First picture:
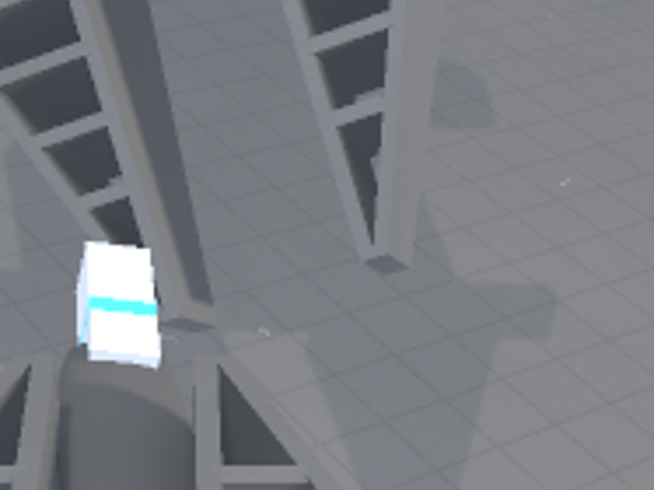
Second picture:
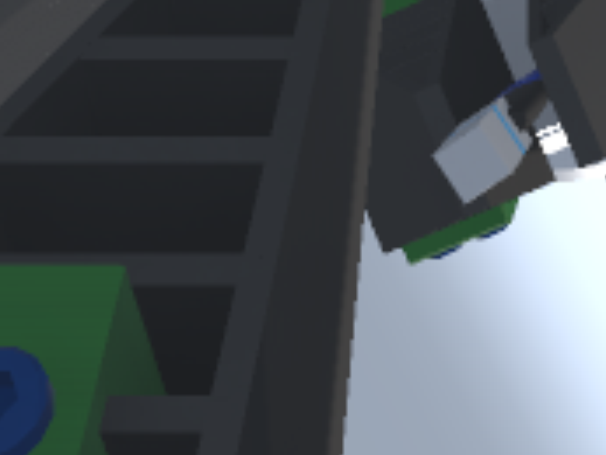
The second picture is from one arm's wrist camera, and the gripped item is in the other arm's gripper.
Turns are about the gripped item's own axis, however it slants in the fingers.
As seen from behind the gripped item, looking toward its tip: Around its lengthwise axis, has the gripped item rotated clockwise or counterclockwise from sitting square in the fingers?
clockwise

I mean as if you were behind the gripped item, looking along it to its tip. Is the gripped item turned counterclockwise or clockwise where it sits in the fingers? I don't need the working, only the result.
clockwise

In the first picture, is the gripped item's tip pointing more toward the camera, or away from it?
away
